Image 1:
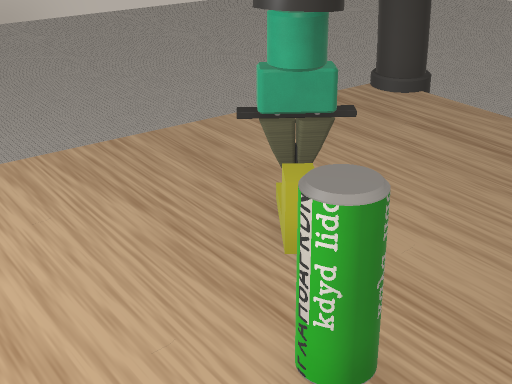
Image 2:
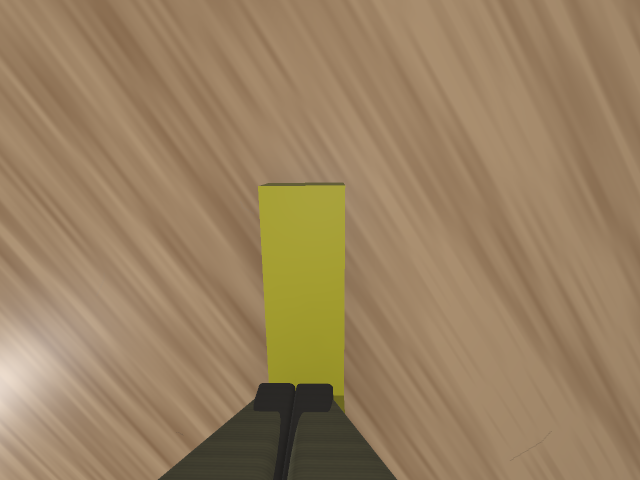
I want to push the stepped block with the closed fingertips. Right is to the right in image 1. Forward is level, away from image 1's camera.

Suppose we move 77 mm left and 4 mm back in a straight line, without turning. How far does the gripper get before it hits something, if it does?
All the way
